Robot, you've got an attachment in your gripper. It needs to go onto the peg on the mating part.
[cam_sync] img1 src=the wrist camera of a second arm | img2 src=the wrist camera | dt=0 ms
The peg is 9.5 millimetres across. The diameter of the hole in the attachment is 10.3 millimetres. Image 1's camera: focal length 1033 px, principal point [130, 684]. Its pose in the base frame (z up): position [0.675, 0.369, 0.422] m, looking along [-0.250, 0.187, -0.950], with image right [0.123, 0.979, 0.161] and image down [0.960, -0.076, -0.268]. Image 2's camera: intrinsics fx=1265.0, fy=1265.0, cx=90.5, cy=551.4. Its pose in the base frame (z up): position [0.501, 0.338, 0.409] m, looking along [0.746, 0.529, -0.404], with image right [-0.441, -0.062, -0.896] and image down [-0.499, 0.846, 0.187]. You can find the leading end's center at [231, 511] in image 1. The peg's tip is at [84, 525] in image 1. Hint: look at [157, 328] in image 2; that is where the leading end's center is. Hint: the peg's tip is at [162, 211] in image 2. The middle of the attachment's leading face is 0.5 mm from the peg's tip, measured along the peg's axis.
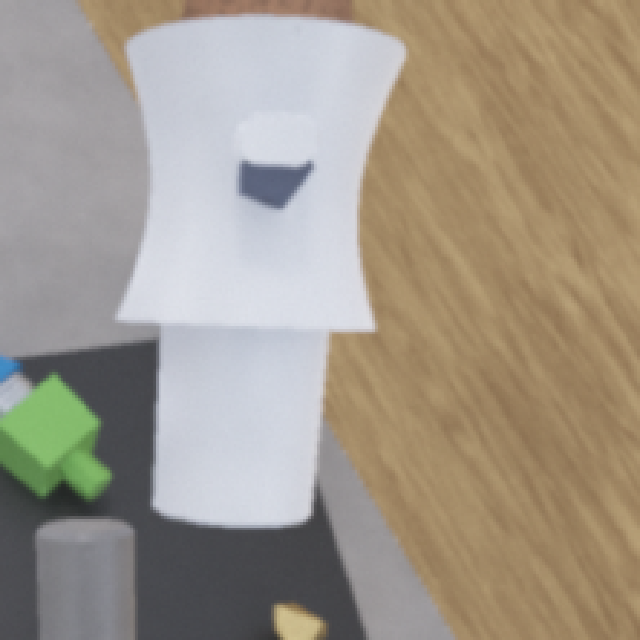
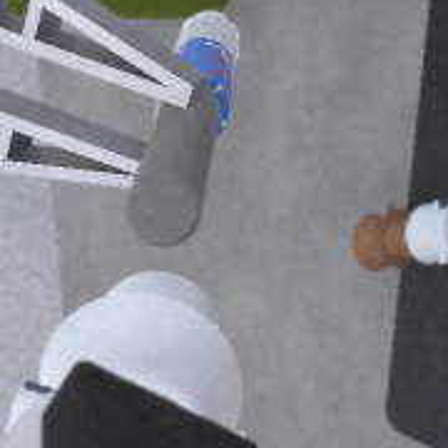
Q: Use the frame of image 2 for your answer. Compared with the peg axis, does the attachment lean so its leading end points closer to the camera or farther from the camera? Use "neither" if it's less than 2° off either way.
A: closer

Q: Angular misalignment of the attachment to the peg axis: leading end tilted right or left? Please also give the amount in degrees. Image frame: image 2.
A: right, 1°

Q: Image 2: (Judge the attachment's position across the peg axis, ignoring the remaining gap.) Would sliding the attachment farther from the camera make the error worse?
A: Yes

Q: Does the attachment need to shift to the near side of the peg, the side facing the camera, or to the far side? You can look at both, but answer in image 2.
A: near
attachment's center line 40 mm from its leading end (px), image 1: [263, 54]
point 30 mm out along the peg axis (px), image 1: [75, 184]
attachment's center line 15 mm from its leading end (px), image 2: [142, 379]
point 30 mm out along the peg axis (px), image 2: [139, 296]
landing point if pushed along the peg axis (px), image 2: [158, 326]
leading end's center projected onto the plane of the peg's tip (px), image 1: [231, 517]
